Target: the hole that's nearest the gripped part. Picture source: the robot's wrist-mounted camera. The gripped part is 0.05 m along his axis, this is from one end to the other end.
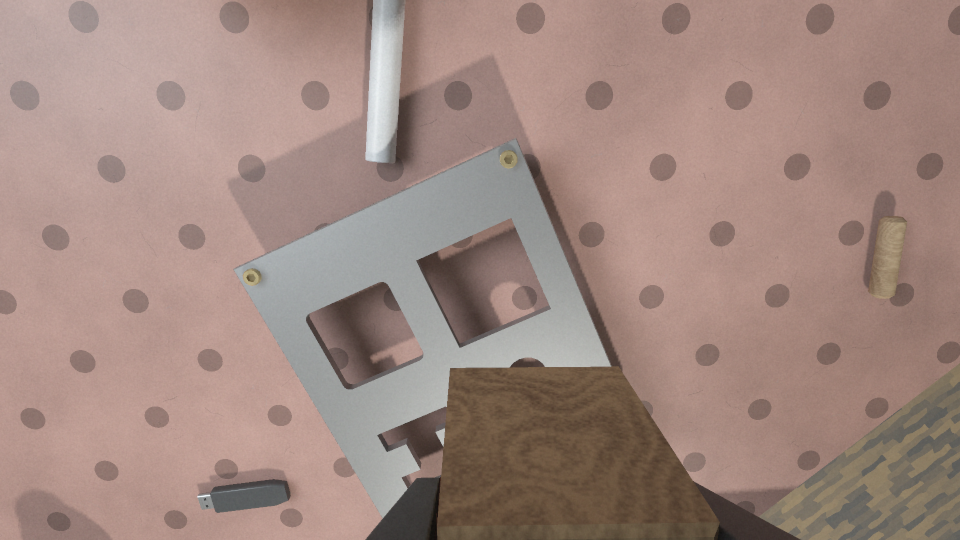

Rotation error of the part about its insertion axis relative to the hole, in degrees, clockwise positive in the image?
+24
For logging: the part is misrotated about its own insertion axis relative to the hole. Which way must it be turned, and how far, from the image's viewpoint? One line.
counterclockwise 24 degrees
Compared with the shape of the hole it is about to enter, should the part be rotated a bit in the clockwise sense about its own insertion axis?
No
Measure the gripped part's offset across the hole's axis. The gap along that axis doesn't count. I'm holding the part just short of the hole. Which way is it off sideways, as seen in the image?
Right.
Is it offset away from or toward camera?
Away
